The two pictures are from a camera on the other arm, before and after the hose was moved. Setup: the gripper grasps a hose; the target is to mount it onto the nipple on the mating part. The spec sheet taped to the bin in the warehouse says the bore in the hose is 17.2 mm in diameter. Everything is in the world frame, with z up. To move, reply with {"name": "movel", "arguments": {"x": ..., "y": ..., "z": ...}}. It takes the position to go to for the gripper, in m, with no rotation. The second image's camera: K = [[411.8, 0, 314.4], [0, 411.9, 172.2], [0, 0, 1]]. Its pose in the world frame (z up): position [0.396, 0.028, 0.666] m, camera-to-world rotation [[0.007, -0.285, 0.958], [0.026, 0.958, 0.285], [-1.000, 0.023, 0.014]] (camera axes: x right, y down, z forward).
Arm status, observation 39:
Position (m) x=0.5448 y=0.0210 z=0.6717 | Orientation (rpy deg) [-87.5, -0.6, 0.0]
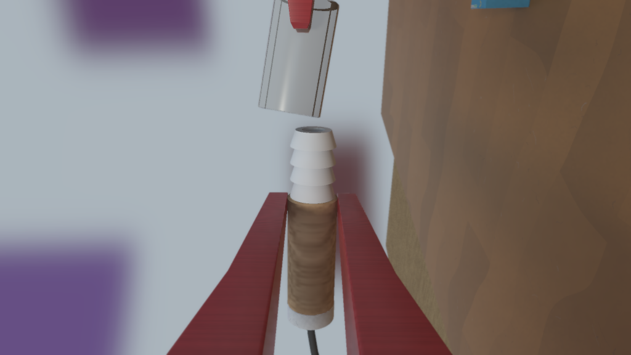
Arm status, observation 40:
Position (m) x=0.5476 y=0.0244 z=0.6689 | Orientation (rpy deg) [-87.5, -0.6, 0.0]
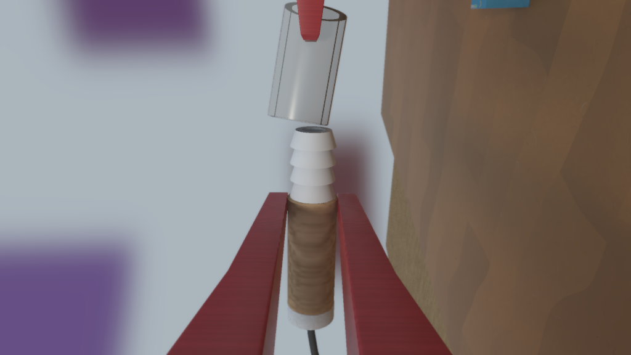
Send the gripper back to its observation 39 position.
{"name": "movel", "arguments": {"x": 0.5448, "y": 0.0210, "z": 0.6717}}
